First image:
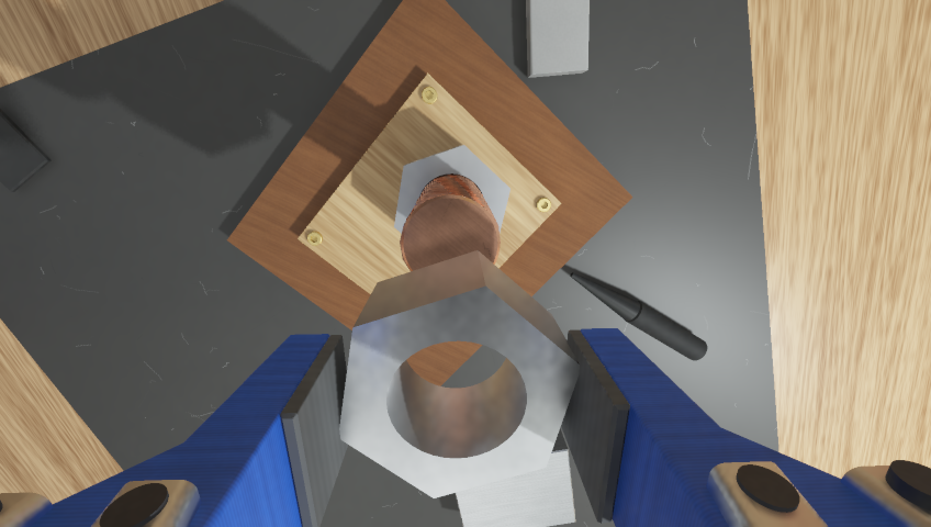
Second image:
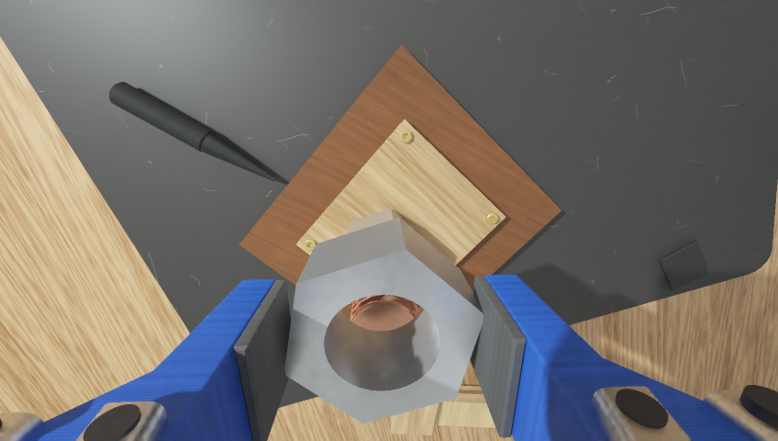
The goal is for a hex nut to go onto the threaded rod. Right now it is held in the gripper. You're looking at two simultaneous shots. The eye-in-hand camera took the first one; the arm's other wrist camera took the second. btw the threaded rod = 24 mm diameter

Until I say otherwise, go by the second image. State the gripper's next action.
Move the hex nut 1 mm to the right and 20 mm further from the camera. Then slide it straight on.
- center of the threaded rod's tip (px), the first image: (450, 245)
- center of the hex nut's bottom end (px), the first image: (456, 342)
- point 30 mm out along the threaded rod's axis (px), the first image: (449, 297)
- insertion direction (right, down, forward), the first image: [-0.03, -0.31, 0.95]
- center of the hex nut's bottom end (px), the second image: (381, 293)
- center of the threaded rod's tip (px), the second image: (385, 334)
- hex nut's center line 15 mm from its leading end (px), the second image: (382, 328)
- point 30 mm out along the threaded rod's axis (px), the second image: (387, 421)
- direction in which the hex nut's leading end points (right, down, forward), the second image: [-0.03, -0.31, 0.95]
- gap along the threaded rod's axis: 9 mm
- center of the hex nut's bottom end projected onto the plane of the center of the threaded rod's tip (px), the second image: (381, 277)
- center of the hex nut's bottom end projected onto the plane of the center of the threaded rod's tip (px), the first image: (455, 324)
